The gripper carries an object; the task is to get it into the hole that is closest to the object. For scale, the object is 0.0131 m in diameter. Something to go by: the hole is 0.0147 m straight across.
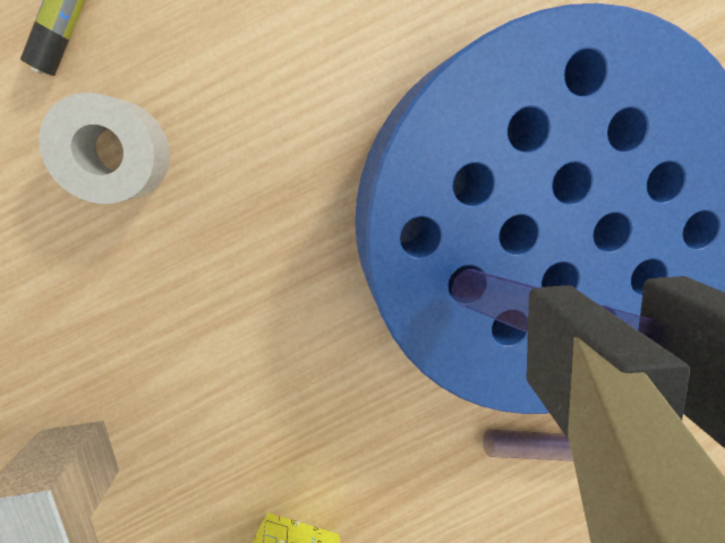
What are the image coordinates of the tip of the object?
(466, 287)
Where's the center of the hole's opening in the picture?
(467, 284)
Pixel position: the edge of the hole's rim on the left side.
(448, 285)
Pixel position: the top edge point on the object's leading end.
(466, 270)
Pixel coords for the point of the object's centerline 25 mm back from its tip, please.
(518, 305)
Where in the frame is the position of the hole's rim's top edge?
(468, 265)
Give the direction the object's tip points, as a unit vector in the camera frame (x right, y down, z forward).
[-0.40, -0.18, 0.90]
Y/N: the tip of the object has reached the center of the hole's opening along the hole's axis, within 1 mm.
No
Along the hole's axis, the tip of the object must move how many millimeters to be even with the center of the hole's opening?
8.5 mm
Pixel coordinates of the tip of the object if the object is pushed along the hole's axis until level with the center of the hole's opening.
(458, 280)
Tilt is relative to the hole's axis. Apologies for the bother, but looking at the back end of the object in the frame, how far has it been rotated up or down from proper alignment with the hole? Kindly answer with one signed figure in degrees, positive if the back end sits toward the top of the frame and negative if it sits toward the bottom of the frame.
+4°
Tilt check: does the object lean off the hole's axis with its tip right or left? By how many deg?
Left, 17 degrees
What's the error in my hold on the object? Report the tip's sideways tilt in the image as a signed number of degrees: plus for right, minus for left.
-17°
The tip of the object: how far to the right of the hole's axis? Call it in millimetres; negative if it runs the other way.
-3.6
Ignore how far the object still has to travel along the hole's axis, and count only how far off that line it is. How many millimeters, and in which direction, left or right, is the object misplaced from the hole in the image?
3.6 mm, left
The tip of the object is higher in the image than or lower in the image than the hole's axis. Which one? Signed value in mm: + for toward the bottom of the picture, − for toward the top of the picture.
-1.9
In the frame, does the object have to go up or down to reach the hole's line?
It has to go down in the frame.
